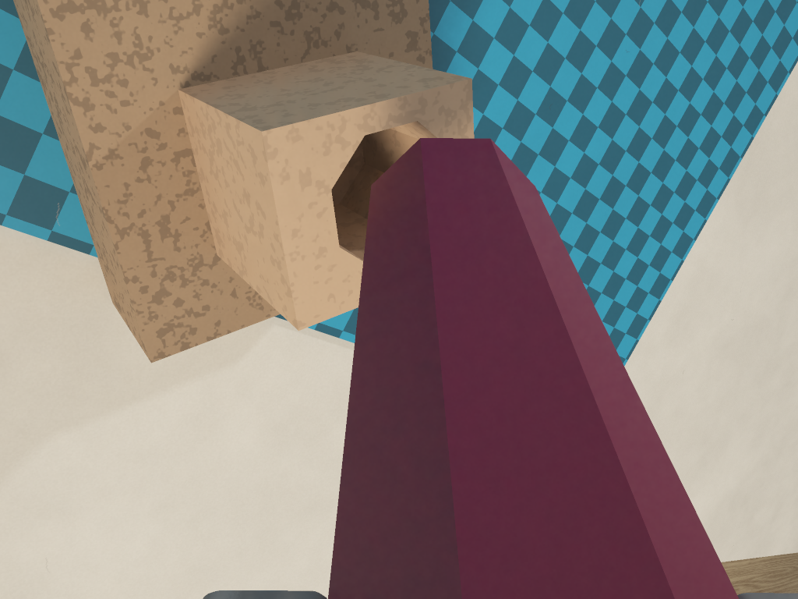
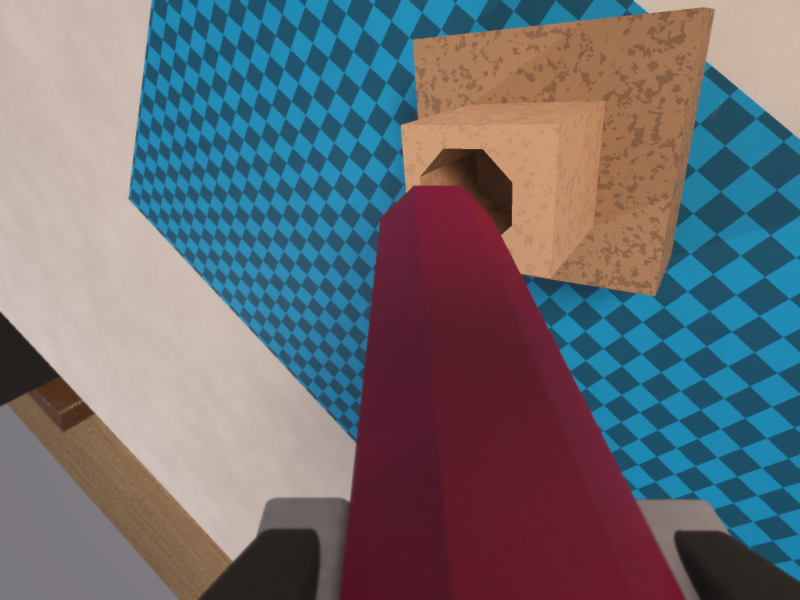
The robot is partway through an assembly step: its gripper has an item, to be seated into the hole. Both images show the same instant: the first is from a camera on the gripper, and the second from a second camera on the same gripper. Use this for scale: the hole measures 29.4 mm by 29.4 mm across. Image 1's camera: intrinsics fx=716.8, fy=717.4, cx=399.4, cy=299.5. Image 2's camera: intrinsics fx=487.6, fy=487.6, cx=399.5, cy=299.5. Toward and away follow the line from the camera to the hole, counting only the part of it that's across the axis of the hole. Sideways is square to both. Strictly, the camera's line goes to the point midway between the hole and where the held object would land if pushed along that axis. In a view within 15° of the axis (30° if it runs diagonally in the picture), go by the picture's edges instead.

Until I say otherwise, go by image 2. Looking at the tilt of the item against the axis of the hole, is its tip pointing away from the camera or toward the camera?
Away

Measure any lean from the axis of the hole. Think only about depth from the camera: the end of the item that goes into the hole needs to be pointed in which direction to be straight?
Toward the camera

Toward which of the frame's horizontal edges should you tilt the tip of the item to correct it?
Toward the bottom edge

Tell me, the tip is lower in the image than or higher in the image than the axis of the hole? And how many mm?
Lower, 4.5 mm

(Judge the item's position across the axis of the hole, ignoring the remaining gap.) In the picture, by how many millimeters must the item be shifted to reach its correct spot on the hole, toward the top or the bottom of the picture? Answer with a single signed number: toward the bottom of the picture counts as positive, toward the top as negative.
-4.5 mm

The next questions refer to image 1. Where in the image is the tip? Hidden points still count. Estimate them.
[451, 215]

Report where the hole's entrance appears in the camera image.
[398, 198]

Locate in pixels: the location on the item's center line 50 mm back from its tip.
[478, 376]

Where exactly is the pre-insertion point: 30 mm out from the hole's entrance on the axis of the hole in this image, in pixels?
[492, 245]

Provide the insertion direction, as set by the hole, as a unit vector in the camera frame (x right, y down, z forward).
[-0.55, -0.38, 0.75]

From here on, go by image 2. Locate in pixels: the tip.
[435, 238]

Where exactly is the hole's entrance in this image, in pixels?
[464, 200]

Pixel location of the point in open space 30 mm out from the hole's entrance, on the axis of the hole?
[409, 233]

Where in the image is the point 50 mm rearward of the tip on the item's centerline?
[454, 346]

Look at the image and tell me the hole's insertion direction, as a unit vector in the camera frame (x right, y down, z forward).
[0.55, -0.42, 0.73]

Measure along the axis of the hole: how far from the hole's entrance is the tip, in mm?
21.8 mm

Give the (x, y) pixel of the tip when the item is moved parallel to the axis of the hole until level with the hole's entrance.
[472, 214]

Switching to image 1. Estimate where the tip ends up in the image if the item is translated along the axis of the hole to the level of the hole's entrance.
[386, 184]

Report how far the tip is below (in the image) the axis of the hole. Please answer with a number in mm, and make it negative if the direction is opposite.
-1.5

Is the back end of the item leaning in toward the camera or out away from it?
toward

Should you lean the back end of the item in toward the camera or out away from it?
away
